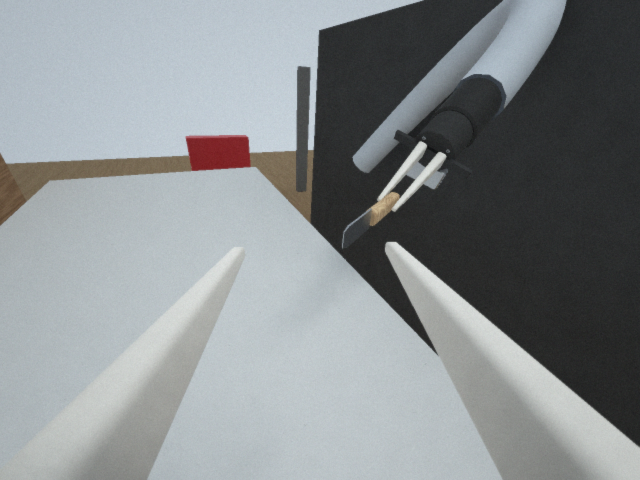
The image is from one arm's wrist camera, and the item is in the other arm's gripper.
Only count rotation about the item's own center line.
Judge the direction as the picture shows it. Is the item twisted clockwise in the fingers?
No
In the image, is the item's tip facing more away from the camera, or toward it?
Toward
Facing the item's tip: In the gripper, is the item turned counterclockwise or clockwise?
Counterclockwise
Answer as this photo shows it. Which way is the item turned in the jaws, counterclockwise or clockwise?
Counterclockwise
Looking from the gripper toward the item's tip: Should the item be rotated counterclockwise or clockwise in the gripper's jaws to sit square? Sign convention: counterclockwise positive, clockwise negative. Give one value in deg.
18.2
